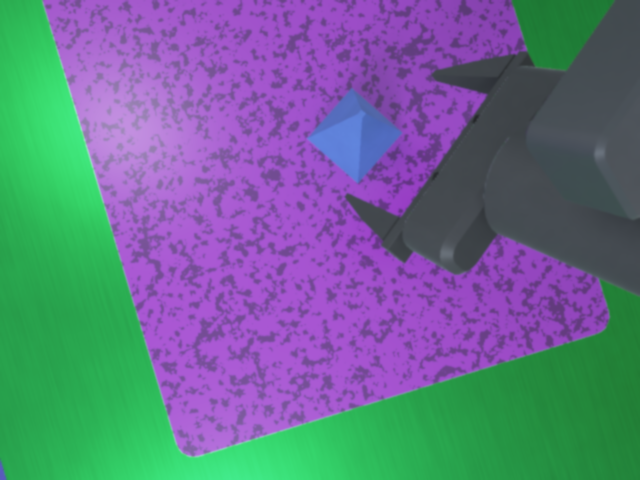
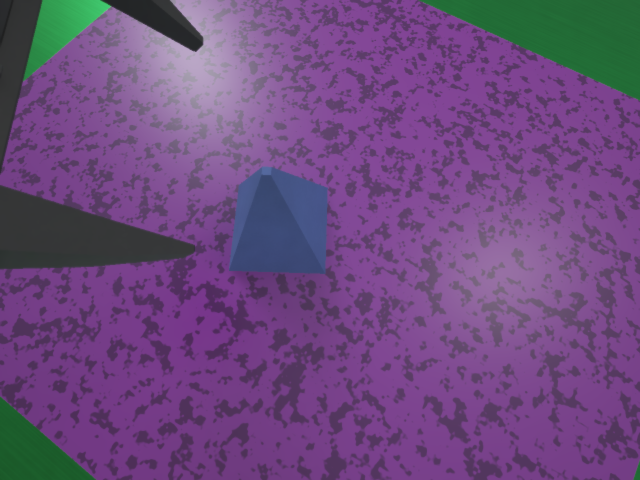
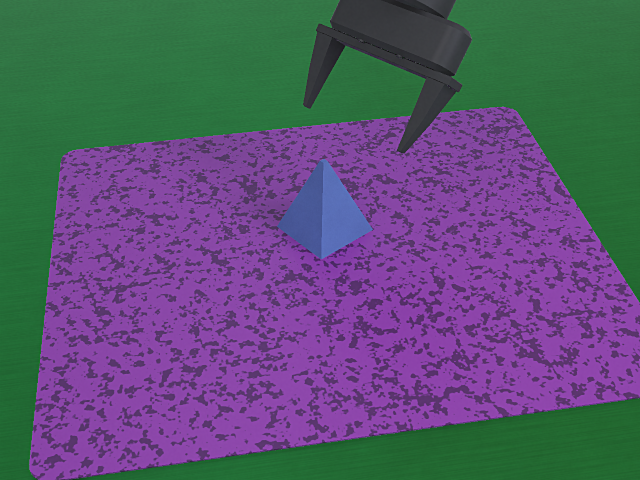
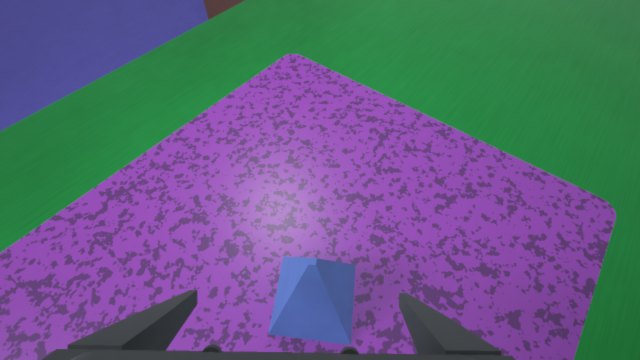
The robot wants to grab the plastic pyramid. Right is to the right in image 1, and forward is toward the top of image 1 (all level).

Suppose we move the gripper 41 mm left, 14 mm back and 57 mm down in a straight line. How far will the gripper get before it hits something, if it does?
About 54 mm
